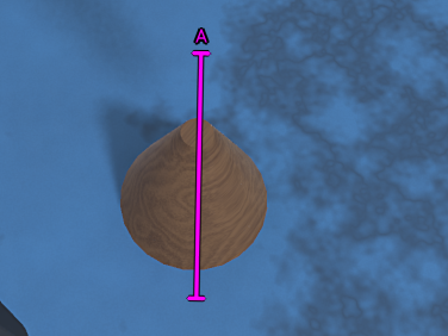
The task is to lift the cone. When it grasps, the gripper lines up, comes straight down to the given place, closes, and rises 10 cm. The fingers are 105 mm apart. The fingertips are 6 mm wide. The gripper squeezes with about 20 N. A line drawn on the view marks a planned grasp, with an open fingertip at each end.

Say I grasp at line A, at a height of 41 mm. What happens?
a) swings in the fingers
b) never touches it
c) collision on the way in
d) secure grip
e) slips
d
